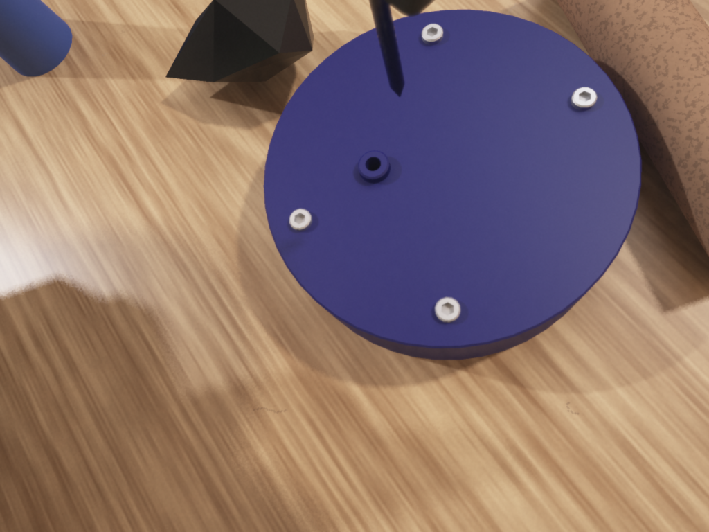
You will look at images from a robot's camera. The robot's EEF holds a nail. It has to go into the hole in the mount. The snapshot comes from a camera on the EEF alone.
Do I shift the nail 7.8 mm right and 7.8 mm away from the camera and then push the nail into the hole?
No. That move goes the wrong way. Swing the nail's top 3° away from the camera, pivoting on its tip. Move the nail 7.8 mm left and 7.8 mm away from the camera. Then push it straight in.
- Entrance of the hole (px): (373, 163)
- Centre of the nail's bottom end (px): (399, 95)
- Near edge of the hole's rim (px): (374, 170)
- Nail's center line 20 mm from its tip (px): (380, 7)
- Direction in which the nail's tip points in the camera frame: [0.20, 0.22, 0.95]
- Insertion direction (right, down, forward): [0.19, 0.28, 0.94]
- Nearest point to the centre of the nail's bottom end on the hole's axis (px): (342, 70)
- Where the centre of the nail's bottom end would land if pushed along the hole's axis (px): (415, 185)
